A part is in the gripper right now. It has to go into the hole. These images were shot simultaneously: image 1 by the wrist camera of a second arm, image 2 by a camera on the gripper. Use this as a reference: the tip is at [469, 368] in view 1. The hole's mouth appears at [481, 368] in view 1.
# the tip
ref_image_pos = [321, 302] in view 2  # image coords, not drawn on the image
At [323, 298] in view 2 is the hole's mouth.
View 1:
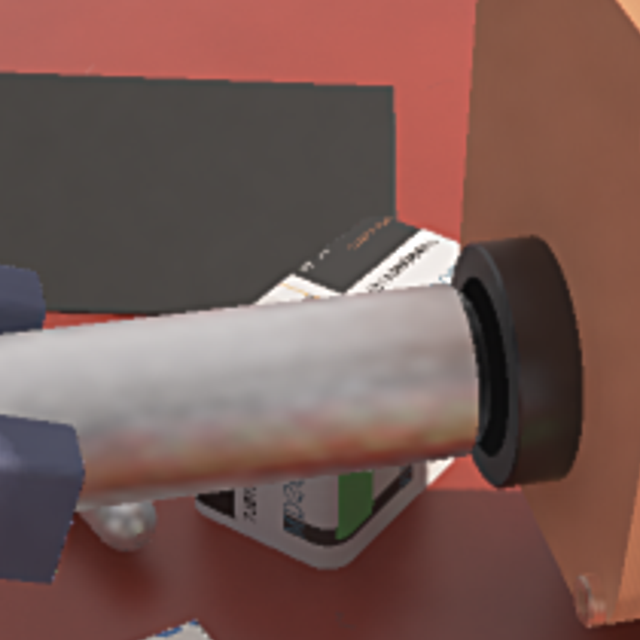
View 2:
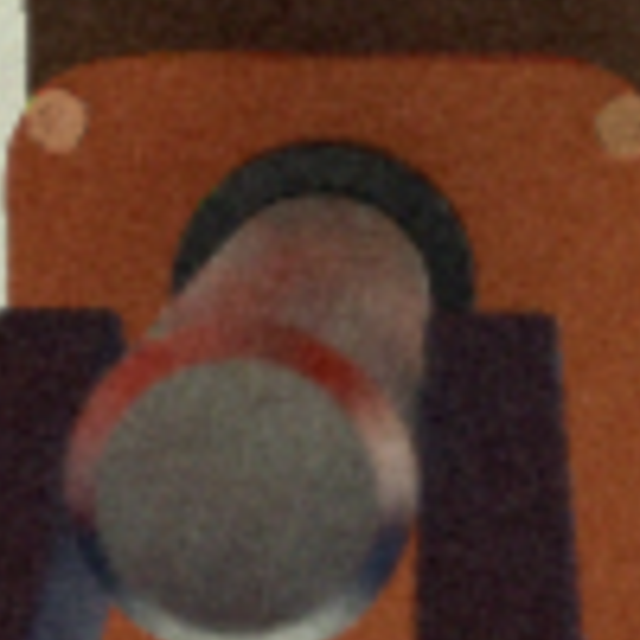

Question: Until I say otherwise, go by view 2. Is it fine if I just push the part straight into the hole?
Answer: Yes. It's lined up and straight, so guide it straight in.
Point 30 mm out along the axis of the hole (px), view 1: [229, 400]
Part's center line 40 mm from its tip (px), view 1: [129, 412]
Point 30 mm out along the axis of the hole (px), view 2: [300, 352]
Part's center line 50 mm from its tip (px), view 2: [276, 407]
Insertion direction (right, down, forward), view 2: [0.00, -0.20, 0.98]
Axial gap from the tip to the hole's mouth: 1.5 mm
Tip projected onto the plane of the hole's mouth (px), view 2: [322, 300]
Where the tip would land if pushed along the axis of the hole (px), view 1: [481, 367]
